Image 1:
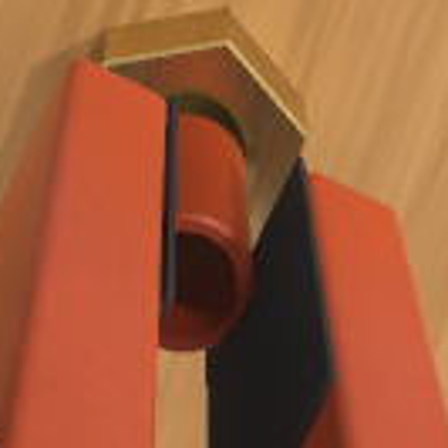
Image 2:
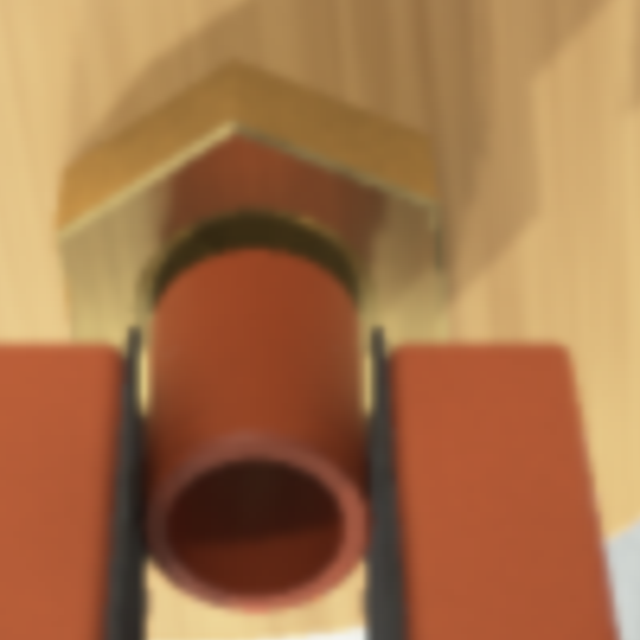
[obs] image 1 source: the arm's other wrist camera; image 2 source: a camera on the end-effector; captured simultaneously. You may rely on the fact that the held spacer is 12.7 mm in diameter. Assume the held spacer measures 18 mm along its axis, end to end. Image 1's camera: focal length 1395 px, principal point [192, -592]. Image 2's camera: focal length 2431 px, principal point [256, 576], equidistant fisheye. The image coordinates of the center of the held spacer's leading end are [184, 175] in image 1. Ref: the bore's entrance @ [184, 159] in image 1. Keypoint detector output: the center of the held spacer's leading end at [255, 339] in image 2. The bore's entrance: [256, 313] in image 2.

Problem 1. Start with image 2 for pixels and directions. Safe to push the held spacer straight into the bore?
Yes. It's lined up and straight, so slide it straight in.
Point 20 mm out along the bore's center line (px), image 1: [184, 278]
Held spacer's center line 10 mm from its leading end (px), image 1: [183, 232]
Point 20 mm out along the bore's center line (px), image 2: [254, 520]
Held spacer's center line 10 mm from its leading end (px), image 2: [255, 440]
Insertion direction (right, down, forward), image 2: [0.01, -0.65, 0.76]
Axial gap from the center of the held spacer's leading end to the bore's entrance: 3 mm
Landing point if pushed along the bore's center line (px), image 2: [256, 312]
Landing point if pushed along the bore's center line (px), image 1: [184, 160]
